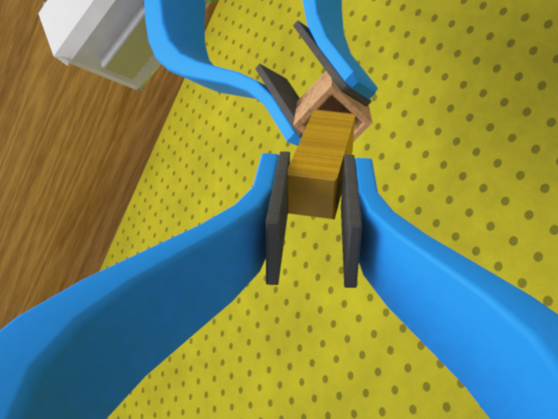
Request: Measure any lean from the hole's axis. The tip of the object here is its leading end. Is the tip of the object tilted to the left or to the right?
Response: The tip is tilted to the right.

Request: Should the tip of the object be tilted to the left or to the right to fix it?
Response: The tip should be tilted to the left.

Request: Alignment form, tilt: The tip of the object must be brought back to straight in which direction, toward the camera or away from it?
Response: The tip must be brought back 6° away from the camera.

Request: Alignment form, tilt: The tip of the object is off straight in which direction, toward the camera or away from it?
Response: The tip is off straight by 6° toward the camera.

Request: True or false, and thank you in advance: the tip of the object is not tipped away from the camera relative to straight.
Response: True

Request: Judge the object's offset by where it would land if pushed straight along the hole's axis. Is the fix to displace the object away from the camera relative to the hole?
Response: Yes

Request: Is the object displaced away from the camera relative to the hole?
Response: No
